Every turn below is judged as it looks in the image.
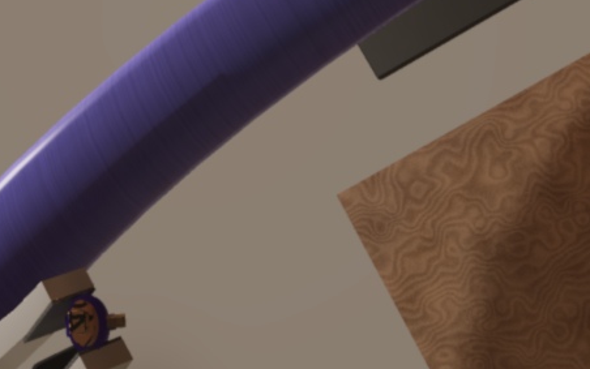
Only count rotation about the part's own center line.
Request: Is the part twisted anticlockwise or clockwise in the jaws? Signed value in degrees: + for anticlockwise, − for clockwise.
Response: -24
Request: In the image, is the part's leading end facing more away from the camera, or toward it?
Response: Toward
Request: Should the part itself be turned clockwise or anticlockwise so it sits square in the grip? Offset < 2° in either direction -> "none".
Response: Anticlockwise
